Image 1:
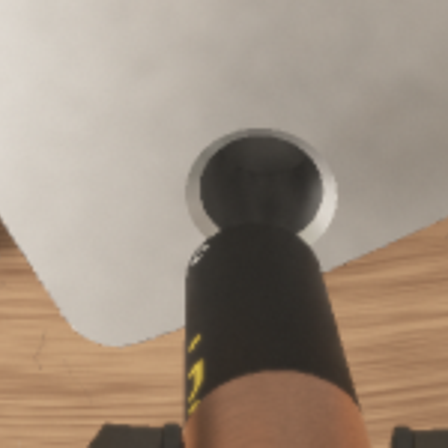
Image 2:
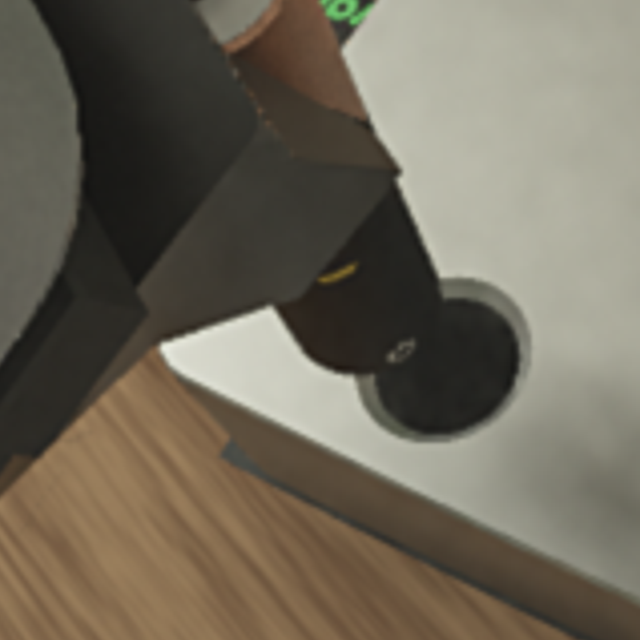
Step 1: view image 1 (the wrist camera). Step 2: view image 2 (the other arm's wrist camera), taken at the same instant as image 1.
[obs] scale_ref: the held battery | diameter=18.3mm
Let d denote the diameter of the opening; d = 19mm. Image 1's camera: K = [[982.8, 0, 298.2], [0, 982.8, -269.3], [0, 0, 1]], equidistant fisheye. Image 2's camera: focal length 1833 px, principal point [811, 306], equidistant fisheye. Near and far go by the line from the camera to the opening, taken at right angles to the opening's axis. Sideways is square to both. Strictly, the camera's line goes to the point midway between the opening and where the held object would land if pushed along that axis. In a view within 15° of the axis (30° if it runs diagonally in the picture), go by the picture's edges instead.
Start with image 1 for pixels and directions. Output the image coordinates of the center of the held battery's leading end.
[253, 280]
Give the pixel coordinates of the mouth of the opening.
[260, 196]
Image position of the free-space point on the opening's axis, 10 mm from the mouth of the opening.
[258, 225]
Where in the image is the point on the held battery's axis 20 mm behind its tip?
[263, 355]
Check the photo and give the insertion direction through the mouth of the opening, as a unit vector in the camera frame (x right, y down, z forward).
[0.00, 0.03, 1.00]
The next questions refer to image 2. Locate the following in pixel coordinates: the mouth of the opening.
[442, 358]
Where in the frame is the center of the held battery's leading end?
[364, 303]
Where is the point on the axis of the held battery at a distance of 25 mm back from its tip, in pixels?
[308, 199]
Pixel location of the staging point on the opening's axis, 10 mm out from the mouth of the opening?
[418, 321]
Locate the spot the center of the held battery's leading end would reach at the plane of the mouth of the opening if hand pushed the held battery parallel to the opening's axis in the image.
[413, 375]
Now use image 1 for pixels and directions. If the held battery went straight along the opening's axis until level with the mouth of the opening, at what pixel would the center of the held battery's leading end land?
[258, 220]
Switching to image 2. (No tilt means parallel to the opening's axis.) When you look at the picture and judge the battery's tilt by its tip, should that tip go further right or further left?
The tip should go further right.
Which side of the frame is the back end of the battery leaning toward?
Right
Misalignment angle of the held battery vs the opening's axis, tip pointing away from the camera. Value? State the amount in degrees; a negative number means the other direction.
5
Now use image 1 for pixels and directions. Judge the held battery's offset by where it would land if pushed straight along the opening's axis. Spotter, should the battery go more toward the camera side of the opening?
Yes
